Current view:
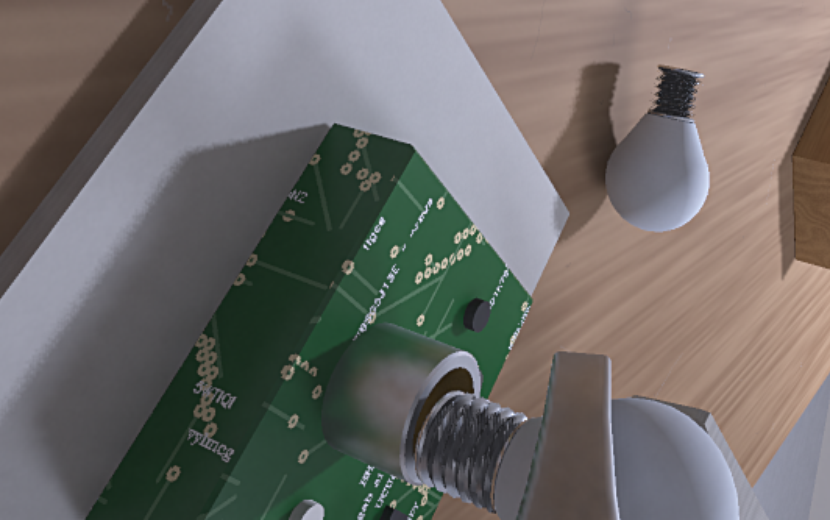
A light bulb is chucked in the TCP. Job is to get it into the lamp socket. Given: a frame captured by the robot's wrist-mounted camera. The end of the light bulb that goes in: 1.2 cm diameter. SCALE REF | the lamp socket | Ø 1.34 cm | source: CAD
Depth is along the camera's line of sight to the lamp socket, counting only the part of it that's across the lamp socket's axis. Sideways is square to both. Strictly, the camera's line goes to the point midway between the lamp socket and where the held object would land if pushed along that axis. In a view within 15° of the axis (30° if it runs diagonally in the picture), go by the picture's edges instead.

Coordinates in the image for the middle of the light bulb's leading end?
[440, 435]
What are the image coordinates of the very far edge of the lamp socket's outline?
[465, 427]
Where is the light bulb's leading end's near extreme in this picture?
[420, 427]
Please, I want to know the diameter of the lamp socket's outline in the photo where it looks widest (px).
111
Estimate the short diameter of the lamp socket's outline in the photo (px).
48
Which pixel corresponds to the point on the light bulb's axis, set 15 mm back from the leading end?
[543, 476]
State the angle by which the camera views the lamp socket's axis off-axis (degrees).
62
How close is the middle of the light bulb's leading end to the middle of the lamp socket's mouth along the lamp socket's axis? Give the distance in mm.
1.7 mm
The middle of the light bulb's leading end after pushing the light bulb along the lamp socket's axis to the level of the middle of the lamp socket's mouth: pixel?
[429, 431]
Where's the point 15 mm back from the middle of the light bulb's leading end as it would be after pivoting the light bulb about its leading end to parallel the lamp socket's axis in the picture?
[542, 479]
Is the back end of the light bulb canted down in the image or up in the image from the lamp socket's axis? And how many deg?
1° up
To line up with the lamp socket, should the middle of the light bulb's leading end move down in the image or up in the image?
up
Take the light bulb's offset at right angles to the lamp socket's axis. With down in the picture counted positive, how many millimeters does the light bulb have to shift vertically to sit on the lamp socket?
-2.0 mm
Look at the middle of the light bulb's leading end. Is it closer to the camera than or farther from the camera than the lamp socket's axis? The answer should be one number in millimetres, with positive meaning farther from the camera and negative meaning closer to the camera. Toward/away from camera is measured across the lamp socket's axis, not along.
-2.4
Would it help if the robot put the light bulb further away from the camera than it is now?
Yes
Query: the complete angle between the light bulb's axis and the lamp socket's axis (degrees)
1
